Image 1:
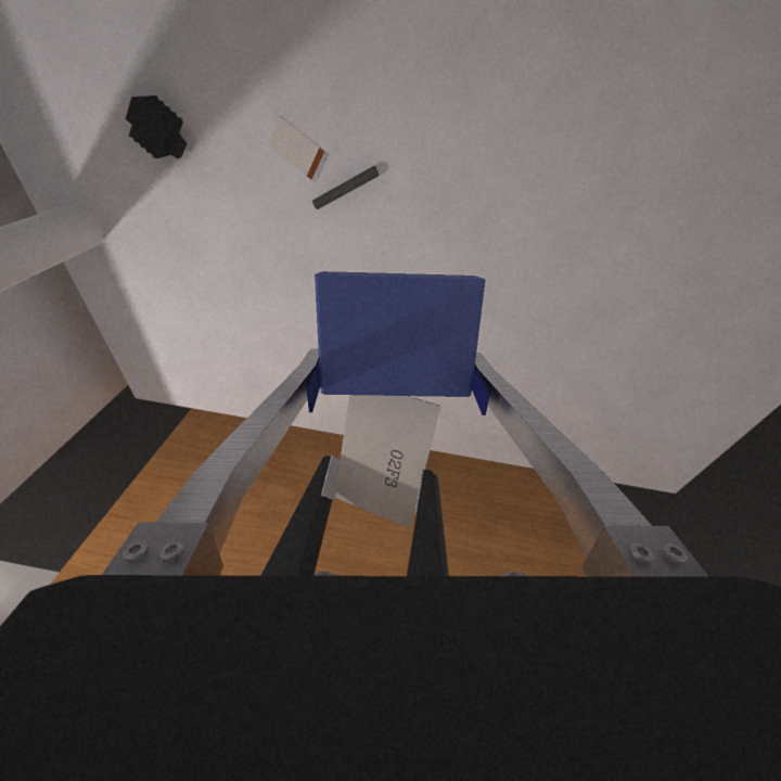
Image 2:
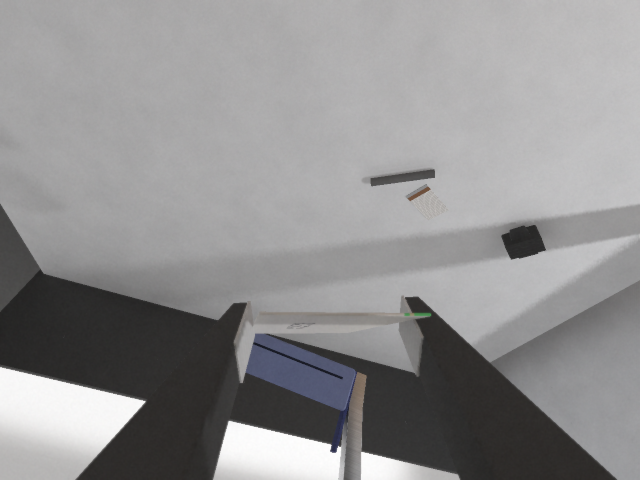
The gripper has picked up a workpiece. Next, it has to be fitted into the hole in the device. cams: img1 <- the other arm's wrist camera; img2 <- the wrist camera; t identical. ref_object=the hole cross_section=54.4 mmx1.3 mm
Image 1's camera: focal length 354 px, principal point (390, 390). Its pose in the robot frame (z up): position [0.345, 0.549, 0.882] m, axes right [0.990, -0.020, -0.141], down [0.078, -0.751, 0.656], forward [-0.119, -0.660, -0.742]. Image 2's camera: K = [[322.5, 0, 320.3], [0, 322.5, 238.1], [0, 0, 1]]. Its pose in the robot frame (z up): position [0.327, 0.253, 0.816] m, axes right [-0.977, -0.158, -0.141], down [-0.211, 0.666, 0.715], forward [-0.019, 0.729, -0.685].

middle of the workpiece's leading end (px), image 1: (395, 391)
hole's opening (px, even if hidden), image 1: (389, 384)
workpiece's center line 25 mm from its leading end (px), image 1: (387, 430)
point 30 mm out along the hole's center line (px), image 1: (387, 435)
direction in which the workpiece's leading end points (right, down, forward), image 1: [0.17, -0.92, -0.36]
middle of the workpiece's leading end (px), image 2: (299, 332)
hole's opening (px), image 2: (296, 360)
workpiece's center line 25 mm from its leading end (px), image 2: (309, 329)
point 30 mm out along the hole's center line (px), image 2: (298, 357)
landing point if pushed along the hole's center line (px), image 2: (299, 334)
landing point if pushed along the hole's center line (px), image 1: (395, 376)
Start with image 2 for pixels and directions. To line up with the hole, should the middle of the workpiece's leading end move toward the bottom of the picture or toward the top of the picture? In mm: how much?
14 mm down
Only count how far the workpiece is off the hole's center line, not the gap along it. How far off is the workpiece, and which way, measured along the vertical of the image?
14 mm toward the top
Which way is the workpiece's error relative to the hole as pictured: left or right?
Right
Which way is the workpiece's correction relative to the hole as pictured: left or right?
Left
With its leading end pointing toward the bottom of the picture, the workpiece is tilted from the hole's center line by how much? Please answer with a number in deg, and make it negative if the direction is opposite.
-3
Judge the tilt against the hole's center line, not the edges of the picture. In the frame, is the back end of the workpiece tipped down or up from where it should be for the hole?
down
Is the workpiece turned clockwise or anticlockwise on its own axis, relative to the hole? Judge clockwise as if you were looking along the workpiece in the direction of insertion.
anticlockwise
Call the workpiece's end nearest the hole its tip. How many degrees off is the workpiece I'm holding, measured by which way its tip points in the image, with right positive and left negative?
-8°
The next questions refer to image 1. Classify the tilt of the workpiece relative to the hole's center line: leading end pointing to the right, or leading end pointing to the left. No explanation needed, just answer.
right
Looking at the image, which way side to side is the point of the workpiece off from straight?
Right
